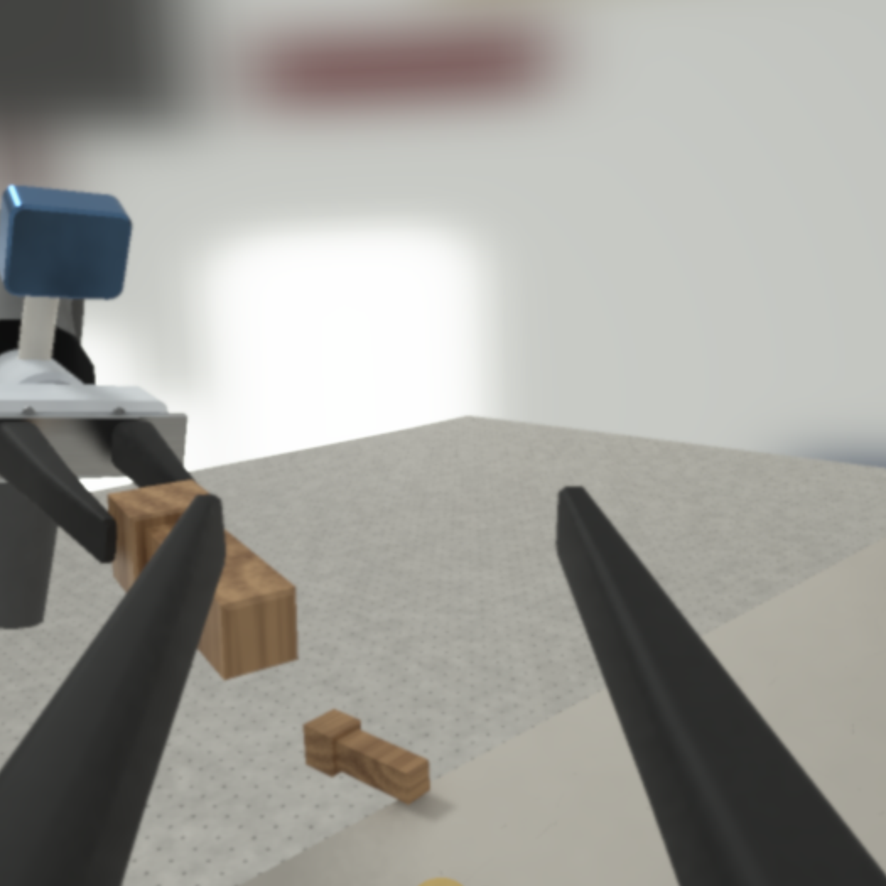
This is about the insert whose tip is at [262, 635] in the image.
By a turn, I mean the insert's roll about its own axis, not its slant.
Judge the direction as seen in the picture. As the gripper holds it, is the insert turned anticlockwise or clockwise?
anticlockwise
